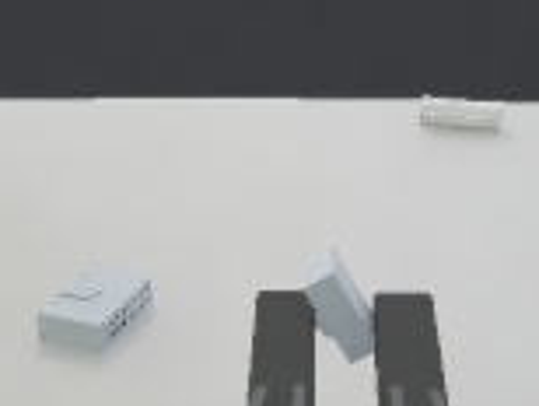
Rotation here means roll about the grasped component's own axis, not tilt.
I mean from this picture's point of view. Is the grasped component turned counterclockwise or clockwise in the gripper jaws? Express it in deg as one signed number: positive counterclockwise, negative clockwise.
+31
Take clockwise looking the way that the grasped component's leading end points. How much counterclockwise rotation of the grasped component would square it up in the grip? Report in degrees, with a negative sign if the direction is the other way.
-31
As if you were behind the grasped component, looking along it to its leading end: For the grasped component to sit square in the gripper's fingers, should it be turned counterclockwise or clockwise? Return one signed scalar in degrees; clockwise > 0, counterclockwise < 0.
+31
